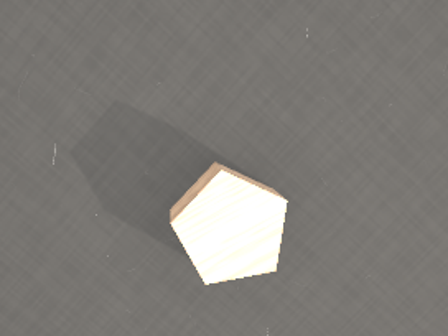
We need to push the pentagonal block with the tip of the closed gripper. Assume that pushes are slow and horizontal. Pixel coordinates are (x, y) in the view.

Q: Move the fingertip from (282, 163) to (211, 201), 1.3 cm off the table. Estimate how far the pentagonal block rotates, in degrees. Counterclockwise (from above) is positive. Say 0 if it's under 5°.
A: 26
